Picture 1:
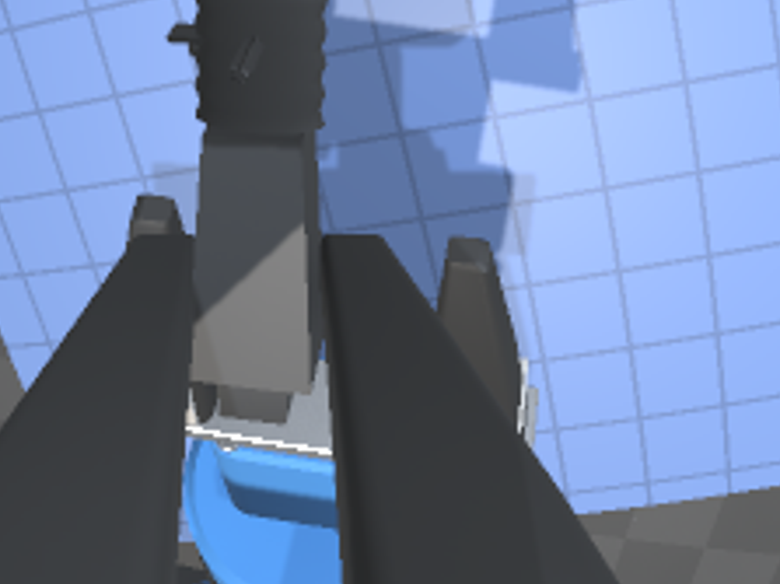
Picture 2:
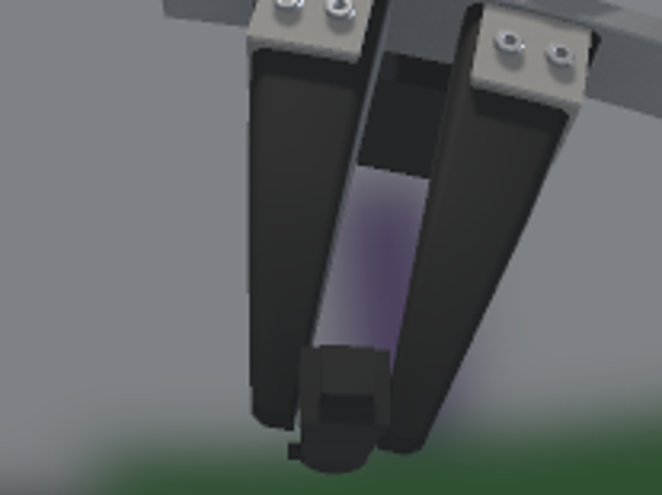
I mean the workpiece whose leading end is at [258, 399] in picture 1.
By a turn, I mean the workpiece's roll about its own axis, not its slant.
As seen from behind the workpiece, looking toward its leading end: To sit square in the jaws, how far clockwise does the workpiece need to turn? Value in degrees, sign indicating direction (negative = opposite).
-11
